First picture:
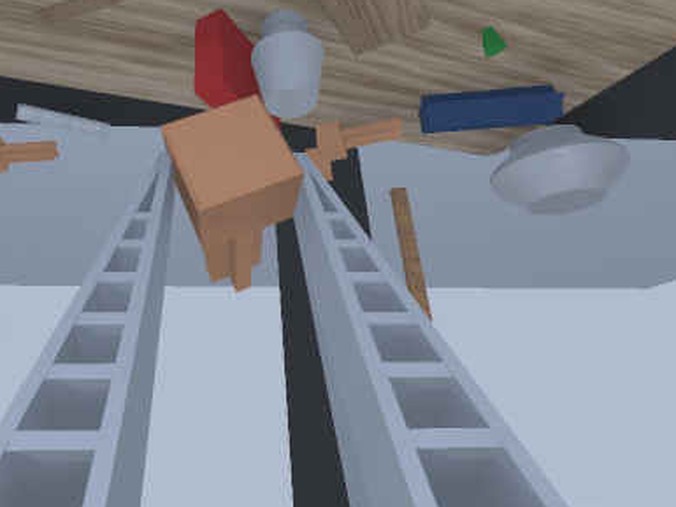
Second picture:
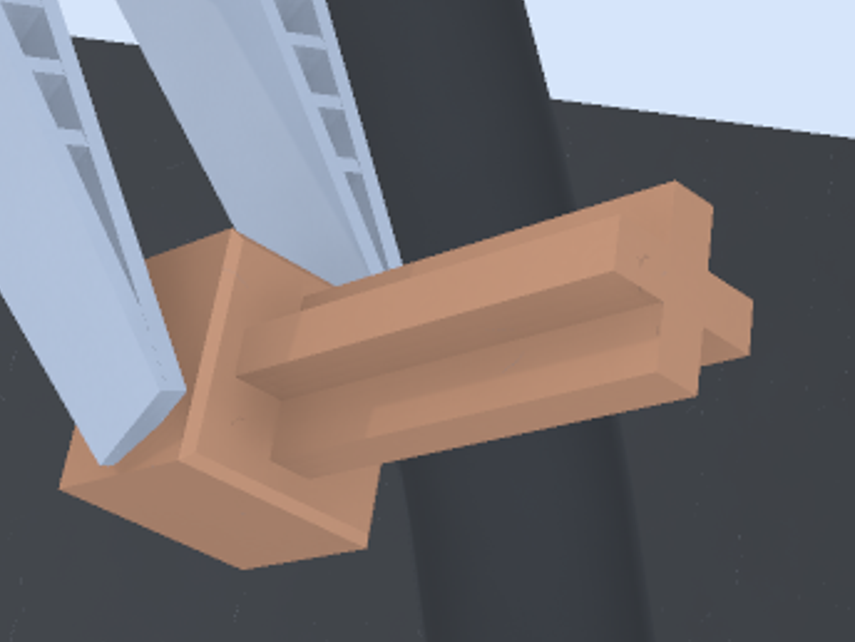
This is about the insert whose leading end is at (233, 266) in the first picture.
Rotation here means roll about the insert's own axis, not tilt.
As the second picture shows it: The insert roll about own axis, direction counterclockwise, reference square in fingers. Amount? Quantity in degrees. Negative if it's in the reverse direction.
-21.6
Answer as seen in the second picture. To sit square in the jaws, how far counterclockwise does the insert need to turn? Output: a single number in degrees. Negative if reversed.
21.6
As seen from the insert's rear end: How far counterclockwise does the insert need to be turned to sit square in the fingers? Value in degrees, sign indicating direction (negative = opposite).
-21.6
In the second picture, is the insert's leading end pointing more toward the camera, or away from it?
Toward
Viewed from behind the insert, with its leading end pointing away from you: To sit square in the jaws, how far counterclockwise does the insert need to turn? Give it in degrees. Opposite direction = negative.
-21.6
